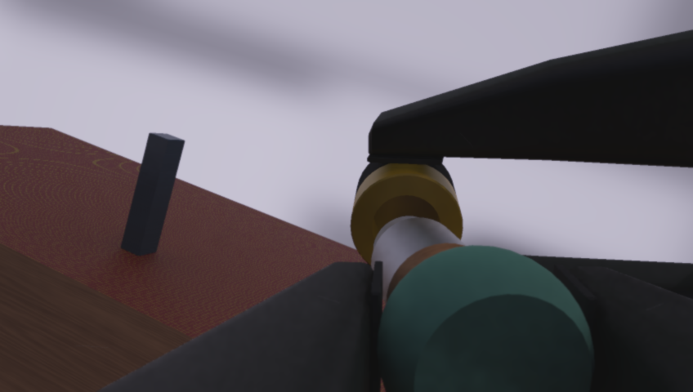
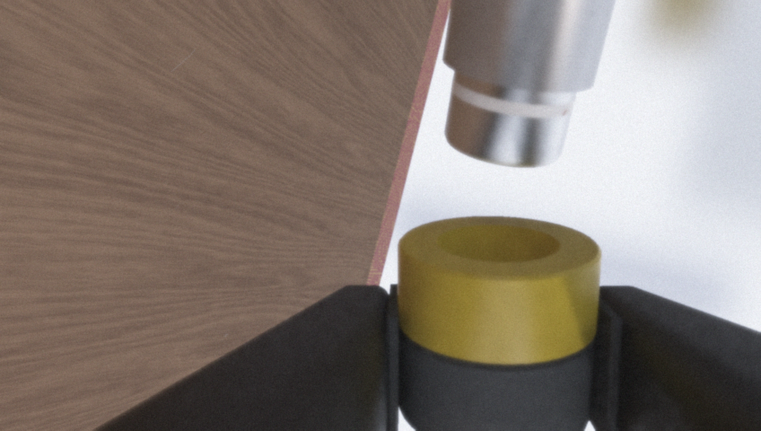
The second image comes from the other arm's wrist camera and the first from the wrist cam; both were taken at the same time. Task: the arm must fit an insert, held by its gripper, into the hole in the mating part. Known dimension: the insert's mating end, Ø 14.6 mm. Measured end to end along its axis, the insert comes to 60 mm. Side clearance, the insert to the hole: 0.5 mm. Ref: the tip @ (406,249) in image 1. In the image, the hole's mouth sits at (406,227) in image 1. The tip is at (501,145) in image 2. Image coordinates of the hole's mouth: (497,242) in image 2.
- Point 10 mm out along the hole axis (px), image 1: (407,244)
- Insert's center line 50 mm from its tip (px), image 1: (479,348)
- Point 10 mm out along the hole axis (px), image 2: (500,165)
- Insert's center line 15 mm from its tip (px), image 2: (526,23)
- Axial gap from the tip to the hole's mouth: 1.25 cm
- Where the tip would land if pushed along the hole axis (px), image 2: (498,241)
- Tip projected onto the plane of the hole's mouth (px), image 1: (406,227)
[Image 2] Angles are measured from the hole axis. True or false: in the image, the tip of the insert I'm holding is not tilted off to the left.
False
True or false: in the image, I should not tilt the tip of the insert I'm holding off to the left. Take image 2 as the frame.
True
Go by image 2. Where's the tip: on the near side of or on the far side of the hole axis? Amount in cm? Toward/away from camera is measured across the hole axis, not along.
Far side, 0.01 cm
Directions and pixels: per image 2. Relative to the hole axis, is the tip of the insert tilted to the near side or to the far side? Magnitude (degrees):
Far side, 9 deg
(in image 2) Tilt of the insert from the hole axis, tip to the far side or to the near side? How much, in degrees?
Far side, 9 deg
